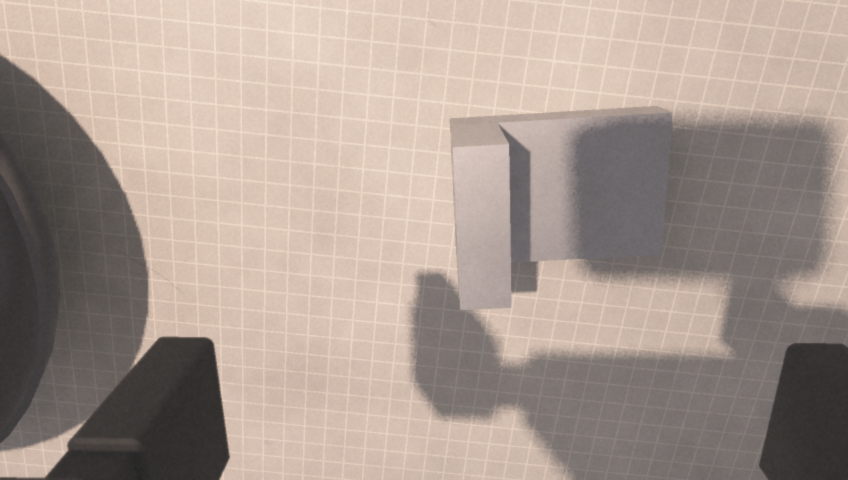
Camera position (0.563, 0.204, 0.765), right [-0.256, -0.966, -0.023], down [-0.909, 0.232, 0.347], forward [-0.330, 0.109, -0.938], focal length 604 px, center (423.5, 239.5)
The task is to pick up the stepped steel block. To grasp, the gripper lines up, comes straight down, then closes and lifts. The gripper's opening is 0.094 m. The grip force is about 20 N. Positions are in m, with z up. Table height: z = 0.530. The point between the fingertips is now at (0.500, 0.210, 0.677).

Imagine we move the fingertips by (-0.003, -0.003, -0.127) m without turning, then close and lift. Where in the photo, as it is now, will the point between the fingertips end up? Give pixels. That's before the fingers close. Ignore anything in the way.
(473, 202)

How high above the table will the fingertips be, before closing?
0.020 m

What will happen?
It's held firmly, and lifts cleanly.
